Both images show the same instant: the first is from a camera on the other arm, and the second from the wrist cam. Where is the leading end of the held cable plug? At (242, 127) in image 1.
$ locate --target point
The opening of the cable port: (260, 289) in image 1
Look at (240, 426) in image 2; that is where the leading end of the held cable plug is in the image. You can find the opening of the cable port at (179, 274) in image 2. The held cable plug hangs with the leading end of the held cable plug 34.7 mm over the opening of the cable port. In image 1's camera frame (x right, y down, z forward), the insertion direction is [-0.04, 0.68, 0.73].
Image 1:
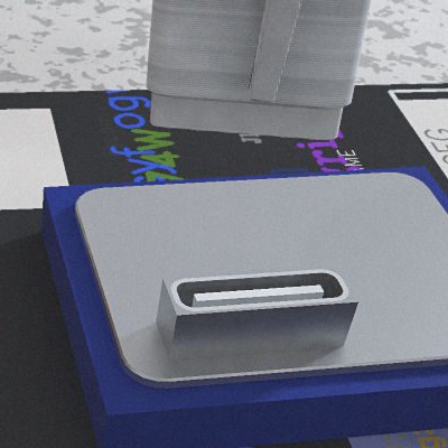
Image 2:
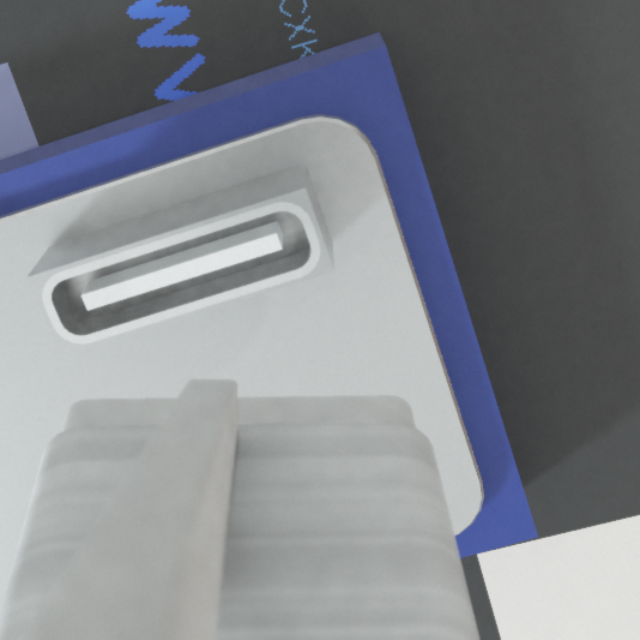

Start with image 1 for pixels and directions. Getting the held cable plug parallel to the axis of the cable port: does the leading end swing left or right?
left
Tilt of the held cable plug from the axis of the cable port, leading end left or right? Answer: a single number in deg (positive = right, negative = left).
3.9
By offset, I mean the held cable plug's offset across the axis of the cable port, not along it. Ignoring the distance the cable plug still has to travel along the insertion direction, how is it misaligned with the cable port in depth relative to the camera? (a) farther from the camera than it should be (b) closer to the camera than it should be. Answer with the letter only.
a
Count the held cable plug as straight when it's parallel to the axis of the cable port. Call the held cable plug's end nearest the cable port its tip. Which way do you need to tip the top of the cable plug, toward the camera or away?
toward
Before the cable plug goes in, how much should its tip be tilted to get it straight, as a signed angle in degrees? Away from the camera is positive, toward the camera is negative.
+9.4°
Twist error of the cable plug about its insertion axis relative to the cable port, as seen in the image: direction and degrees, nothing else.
clockwise 19.2°
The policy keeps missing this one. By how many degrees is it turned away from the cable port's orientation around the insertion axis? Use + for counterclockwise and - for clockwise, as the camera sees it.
-19.2°
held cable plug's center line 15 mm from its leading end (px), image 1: (253, 45)
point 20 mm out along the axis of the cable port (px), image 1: (280, 209)
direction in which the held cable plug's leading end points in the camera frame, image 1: [-0.02, 0.80, 0.60]
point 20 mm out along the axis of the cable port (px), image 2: (159, 336)
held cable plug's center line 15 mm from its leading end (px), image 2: (238, 534)
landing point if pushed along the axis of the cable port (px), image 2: (256, 298)
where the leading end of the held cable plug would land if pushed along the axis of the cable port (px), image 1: (212, 273)
